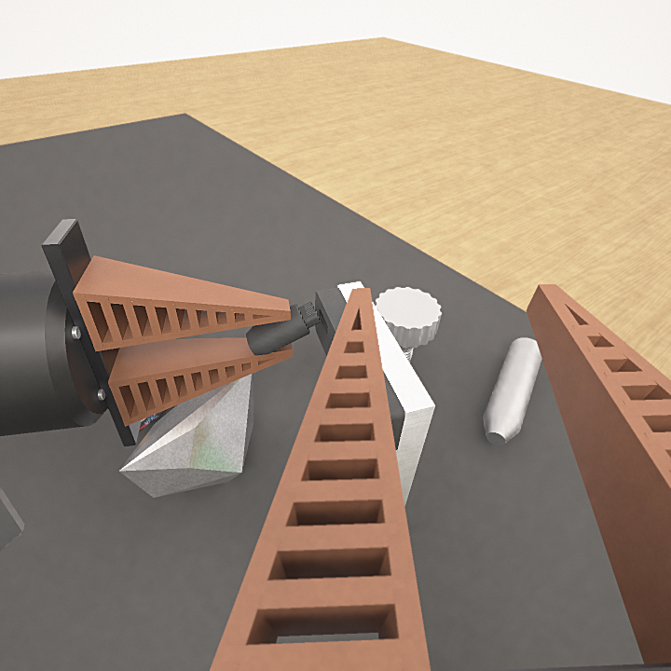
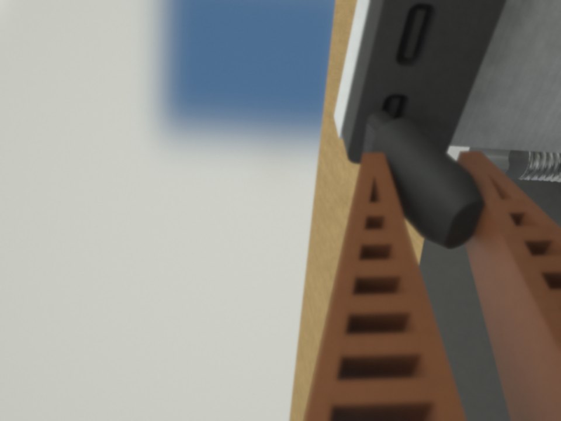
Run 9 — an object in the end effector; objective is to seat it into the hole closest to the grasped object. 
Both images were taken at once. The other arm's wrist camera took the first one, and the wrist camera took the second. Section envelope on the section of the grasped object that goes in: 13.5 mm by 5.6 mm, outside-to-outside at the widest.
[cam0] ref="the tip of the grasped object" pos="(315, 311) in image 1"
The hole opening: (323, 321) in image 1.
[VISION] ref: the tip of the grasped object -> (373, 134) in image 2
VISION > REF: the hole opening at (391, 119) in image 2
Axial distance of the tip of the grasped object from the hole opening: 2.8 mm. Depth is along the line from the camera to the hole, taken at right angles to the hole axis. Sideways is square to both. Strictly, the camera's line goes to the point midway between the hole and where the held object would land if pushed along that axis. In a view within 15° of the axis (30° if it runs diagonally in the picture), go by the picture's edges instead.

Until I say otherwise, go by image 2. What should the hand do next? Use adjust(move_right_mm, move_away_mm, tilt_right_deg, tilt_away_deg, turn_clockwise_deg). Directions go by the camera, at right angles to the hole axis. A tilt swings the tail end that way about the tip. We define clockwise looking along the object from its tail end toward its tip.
adjust(5.1, -0.3, -19, -11, 6)
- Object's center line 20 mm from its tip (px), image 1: (277, 330)
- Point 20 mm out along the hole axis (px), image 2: (410, 169)
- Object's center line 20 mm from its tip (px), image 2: (422, 183)
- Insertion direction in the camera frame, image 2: [-0.05, -0.67, 0.74]
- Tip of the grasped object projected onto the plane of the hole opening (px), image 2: (371, 128)
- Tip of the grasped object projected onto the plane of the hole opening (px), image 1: (321, 310)
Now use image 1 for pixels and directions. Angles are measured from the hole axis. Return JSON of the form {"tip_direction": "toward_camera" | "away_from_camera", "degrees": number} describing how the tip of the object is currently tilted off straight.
{"tip_direction": "toward_camera", "degrees": 14}
